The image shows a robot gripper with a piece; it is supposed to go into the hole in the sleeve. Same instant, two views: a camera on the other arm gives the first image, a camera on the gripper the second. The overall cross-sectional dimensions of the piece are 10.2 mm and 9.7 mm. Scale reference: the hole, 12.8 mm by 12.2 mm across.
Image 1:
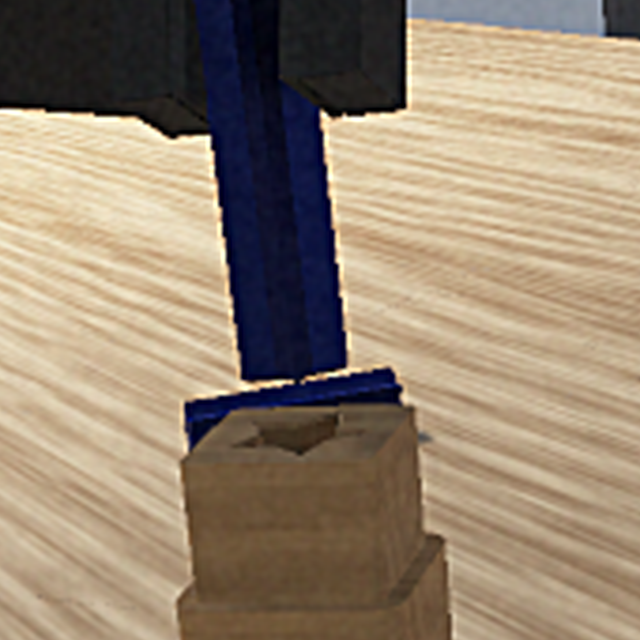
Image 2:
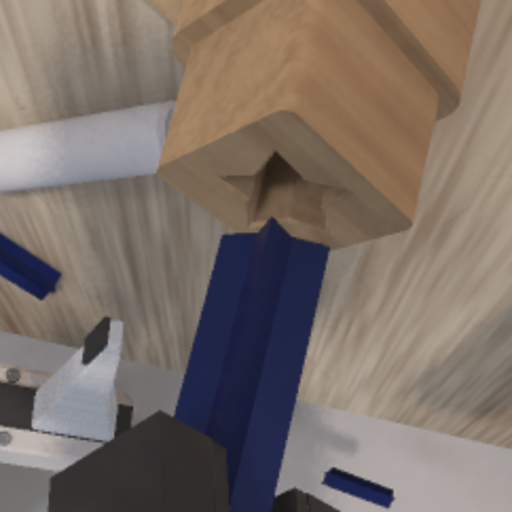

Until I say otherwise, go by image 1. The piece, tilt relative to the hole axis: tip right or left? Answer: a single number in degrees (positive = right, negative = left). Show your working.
Tip at (295, 374)
30 mm back along its center line: (256, 44)
If it were straight, that would be at (264, 45)
The difference has a component of 8.0 px left
At about 11.15 px/mm, that's 8.0 / 11.15 = 0.7 mm
Its rear end leans asin(0.7 / 30) = 1° that way, so its tip points right
Answer: 1
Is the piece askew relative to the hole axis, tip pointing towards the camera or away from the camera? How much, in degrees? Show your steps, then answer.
If it were straight, the piece would be seen about 76° from end-on
It's seen about 79° from end-on
Its rear end leans 79 - 76 = 3° away from the camera, so its tip points towards the camera
Answer: towards, 3°
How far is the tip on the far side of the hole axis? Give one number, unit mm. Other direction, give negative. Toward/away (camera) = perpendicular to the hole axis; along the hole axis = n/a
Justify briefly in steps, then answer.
Image 1: tip at (295, 374), hole at (298, 433)
Image 2: tip at (277, 247), hole at (283, 198)
Let g be the gap along the axis, d the offset away from image 1's camera, and s the offset to the right in image 1
s ≈ 0.3 mm
In image 1 it looks 5.6 mm out along the axis: 0.96 g + 0.27 d = 5.6
In image 2 it looks 4.3 mm out along the axis: 0.85 g - 0.48 d + 0.2 s = 4.3
Solving: g = 5.6 mm, d = 1.0 mm
Answer: 1.0
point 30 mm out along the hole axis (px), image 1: (267, 110)
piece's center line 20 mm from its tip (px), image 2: (229, 443)
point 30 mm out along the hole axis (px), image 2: (209, 495)
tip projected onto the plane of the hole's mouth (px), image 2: (290, 195)
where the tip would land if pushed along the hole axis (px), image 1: (301, 430)
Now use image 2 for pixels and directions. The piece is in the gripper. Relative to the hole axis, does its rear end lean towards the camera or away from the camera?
towards
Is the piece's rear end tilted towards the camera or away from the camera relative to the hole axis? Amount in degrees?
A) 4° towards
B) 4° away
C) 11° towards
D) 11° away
A
